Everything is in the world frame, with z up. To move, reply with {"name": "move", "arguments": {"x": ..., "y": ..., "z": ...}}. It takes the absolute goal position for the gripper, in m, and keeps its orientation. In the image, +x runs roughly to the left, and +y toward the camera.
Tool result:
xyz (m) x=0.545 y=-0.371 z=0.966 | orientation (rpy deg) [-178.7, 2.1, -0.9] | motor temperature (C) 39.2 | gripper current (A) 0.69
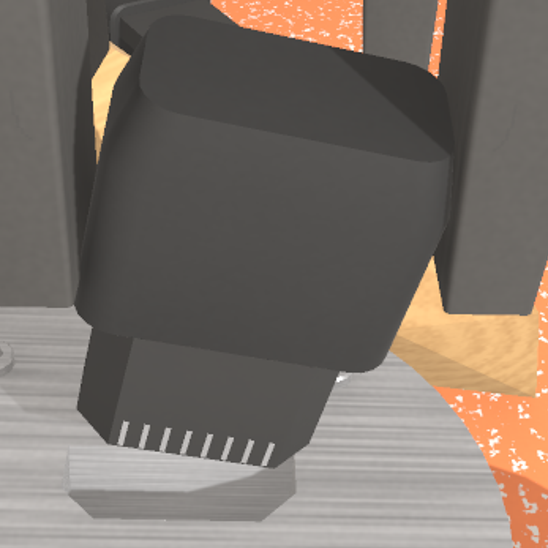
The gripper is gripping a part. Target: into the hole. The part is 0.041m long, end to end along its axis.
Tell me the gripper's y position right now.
-0.371
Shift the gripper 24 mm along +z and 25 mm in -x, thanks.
{"name": "move", "arguments": {"x": 0.520, "y": -0.371, "z": 0.990}}
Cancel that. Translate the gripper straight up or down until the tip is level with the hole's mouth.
{"name": "move", "arguments": {"x": 0.545, "y": -0.371, "z": 0.959}}
